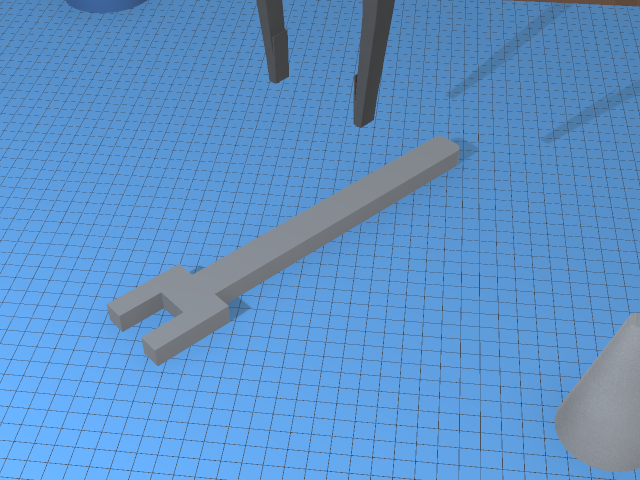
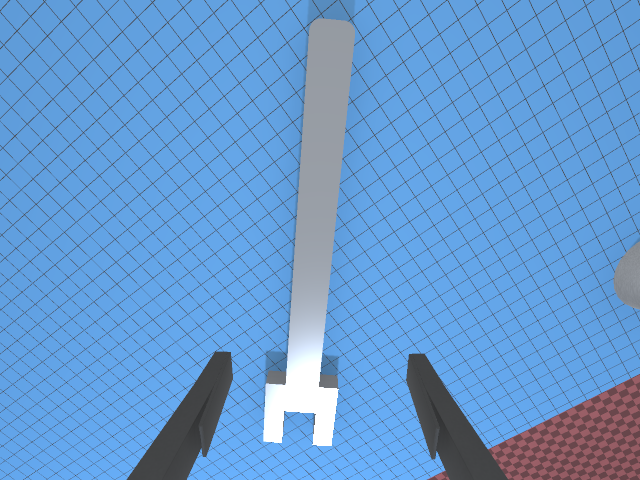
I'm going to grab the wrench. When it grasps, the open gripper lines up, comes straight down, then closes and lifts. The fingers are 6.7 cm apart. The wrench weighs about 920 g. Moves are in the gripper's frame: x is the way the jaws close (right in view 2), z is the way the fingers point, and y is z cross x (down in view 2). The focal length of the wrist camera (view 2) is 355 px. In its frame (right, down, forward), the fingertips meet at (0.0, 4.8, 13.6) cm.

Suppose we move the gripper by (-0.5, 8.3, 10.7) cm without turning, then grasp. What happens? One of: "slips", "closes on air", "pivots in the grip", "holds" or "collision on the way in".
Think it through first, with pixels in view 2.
Open fingertips: (267, 363) and (357, 364)
Their height above the table: 0.8 cm
Way in: clear.
The fingers overlap it by 0.7 cm from their tips.
Width at the pads: 2.4 cm
Once gripped, the pads press on it head-on.
Weight: about 920 g
Center of mass: (310, 288), 6.2 cm horizontally from the middle of where it's gripped
That's more twist than the pads can resist.
Answer: pivots in the grip
